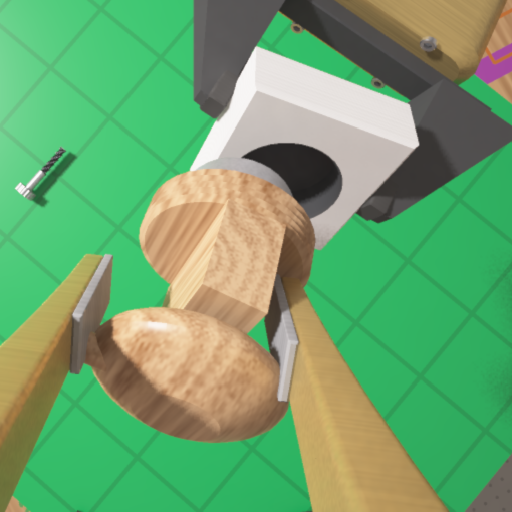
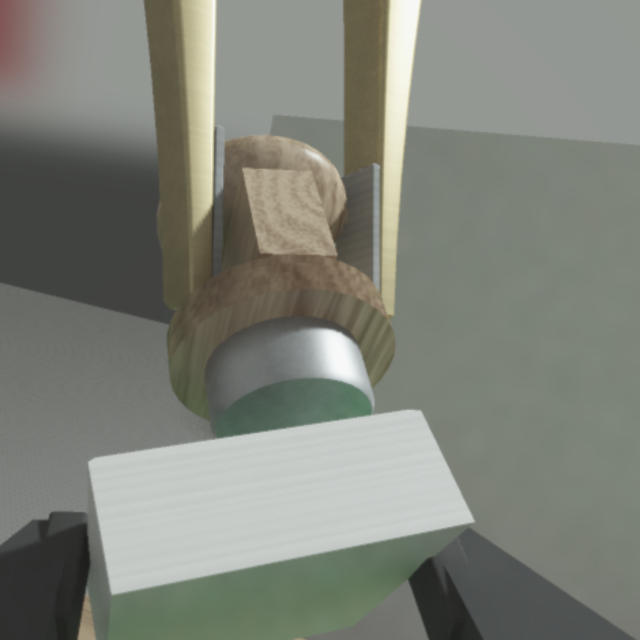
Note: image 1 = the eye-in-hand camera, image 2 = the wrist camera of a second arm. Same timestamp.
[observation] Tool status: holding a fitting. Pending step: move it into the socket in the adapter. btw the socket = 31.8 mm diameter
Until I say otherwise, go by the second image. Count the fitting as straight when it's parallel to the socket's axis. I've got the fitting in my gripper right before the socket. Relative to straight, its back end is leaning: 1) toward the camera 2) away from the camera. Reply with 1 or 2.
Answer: 2
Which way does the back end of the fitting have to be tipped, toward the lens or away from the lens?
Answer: Toward the lens
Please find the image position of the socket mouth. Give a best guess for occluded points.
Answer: (233, 511)
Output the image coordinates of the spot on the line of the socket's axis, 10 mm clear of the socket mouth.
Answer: (218, 459)
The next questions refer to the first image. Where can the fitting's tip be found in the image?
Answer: (239, 197)
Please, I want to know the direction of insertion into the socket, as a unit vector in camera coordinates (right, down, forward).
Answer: [0.13, -0.74, 0.66]
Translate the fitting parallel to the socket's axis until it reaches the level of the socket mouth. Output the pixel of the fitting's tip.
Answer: (241, 164)
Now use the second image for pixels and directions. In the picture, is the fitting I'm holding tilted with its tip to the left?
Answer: Yes
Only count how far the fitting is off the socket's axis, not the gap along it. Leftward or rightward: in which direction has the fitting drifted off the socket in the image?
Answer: Rightward
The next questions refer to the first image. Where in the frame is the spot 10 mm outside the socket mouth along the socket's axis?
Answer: (284, 210)
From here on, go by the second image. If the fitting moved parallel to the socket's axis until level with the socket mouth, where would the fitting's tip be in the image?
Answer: (317, 490)
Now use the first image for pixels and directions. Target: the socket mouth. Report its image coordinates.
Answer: (283, 185)
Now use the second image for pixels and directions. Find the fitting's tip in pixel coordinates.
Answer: (293, 424)
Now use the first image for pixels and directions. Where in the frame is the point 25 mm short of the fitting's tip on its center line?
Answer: (218, 267)
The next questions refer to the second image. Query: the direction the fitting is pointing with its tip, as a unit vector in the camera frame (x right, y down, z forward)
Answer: [0.09, 0.80, -0.59]
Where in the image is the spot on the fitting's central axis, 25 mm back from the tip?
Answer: (272, 321)
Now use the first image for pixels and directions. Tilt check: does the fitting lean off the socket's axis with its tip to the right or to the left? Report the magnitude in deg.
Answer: 9 degrees right
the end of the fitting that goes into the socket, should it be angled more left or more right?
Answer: left
